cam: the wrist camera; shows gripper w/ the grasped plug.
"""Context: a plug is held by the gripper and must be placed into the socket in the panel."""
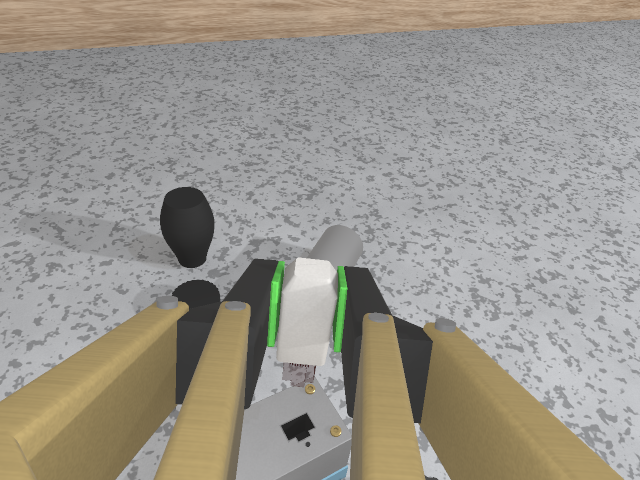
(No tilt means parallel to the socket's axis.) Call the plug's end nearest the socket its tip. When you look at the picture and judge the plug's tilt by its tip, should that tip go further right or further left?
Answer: The tip should go further right.

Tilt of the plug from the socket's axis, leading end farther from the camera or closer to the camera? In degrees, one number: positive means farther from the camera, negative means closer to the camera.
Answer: -1

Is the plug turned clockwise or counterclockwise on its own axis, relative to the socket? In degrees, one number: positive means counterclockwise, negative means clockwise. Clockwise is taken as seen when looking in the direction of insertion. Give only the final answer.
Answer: -32

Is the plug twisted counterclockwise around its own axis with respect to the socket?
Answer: No

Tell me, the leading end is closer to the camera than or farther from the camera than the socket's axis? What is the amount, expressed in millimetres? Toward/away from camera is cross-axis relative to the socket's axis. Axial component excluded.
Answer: Farther, 2.4 mm

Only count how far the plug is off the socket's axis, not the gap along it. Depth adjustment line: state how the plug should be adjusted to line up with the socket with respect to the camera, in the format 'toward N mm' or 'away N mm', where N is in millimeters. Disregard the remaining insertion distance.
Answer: toward 2.4 mm

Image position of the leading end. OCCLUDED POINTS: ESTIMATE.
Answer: [298, 374]

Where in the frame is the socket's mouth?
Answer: [297, 426]

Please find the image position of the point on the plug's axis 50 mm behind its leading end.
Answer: [311, 277]

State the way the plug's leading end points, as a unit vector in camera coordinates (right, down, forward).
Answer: [-0.11, 0.78, 0.62]

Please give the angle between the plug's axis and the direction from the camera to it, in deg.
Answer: 35°

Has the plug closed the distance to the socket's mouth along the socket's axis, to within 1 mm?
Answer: No

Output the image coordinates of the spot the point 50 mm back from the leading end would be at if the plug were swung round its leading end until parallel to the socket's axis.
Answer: [305, 279]

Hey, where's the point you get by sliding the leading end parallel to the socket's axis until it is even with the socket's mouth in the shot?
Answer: [294, 421]
